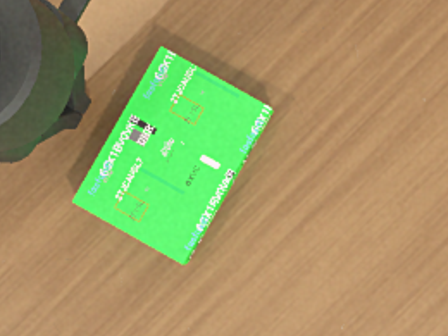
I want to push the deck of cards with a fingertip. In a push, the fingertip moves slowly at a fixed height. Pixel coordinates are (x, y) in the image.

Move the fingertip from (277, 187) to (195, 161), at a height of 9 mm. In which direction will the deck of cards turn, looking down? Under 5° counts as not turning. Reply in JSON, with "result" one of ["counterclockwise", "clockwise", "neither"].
{"result": "neither"}
